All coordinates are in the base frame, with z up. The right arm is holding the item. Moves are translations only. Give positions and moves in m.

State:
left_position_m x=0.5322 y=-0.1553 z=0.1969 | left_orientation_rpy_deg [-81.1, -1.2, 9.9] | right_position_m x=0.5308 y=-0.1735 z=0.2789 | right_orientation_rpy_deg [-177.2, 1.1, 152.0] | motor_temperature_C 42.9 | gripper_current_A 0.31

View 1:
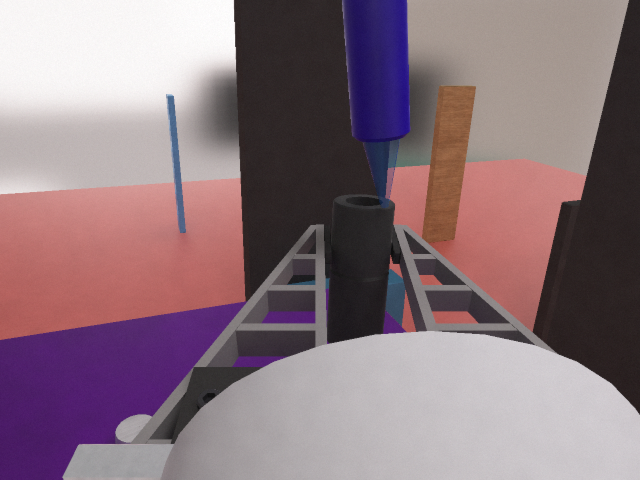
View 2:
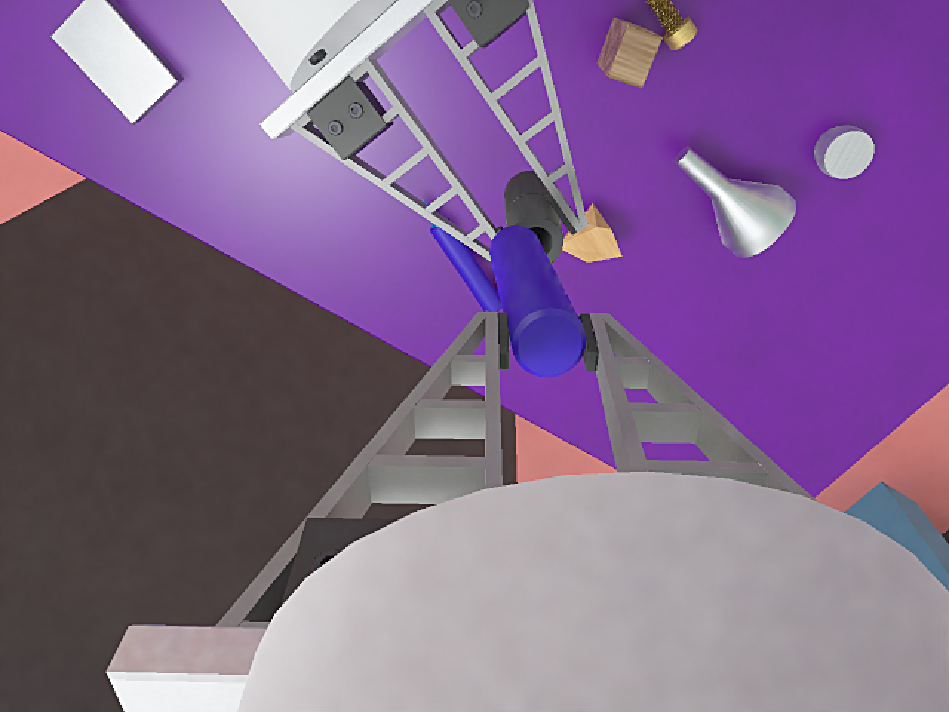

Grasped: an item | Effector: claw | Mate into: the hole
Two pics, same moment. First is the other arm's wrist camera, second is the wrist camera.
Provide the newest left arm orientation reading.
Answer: [-81.1, -1.2, 9.9]
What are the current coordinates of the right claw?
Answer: x=0.5308 y=-0.1735 z=0.2789
